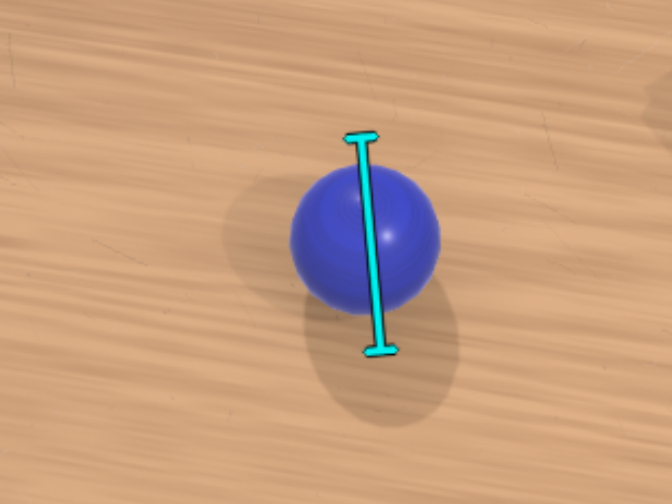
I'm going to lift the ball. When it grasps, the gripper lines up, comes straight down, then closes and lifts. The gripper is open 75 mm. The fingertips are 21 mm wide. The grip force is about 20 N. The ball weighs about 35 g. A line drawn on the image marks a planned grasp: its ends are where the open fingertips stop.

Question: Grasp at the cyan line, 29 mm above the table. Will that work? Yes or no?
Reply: Yes
